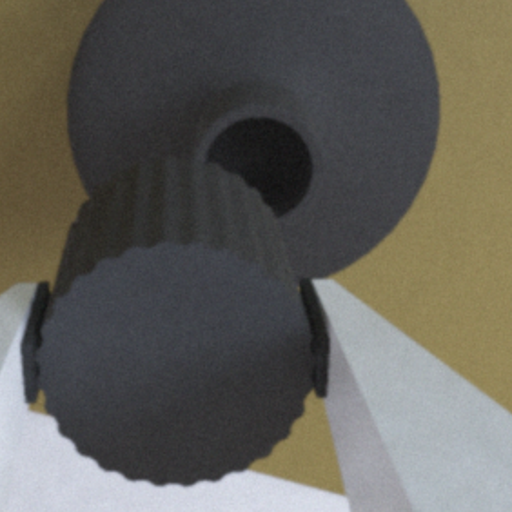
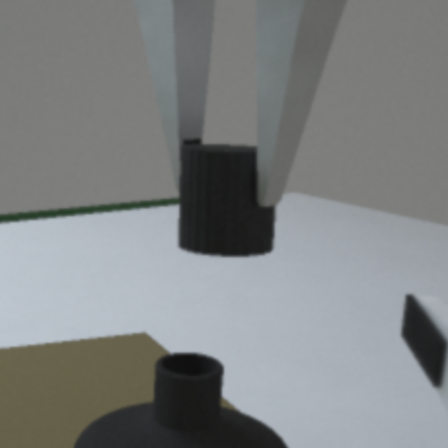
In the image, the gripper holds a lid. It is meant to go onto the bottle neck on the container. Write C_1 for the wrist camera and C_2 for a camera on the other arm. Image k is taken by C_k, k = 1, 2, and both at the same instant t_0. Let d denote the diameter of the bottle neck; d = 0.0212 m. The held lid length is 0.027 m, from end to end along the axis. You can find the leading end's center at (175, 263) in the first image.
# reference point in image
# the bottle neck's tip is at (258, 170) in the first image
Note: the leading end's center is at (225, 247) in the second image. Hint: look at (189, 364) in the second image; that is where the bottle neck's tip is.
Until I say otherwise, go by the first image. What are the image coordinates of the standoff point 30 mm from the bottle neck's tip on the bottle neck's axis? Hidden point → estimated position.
(265, 238)

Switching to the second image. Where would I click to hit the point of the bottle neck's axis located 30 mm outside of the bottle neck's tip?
(196, 270)

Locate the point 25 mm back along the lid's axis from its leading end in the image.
(229, 156)

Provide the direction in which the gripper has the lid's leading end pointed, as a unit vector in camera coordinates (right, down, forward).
[-0.04, 0.96, 0.28]

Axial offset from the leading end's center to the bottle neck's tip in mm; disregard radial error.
39.5 mm

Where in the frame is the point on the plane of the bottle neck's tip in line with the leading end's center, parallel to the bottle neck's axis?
(215, 376)

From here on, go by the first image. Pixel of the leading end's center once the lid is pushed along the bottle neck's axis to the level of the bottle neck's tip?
(187, 168)

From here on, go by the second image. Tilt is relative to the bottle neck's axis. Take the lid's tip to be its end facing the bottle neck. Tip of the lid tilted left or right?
Right

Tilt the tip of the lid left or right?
Left

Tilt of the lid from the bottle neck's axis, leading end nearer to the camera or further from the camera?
Nearer

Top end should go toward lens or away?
toward

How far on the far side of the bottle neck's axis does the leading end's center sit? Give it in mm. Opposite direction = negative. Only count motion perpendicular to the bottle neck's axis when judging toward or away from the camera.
-8.0

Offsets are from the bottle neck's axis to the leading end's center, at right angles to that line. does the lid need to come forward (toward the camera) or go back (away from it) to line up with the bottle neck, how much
back, 8.0 mm
